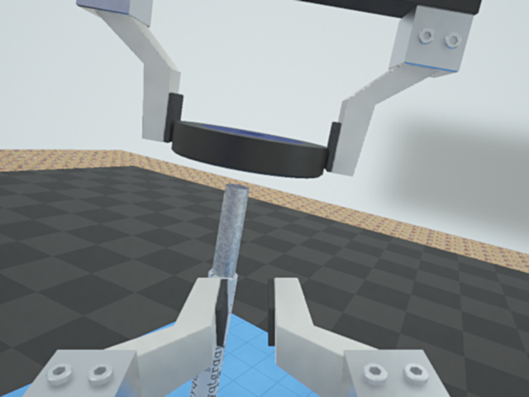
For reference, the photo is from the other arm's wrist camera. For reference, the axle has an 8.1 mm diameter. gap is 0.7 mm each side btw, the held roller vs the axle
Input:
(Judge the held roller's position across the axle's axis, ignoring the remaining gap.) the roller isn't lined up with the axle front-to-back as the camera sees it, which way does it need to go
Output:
forward, toward the camera
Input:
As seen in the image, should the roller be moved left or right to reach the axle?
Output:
Left
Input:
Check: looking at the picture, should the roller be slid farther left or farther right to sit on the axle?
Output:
Farther left
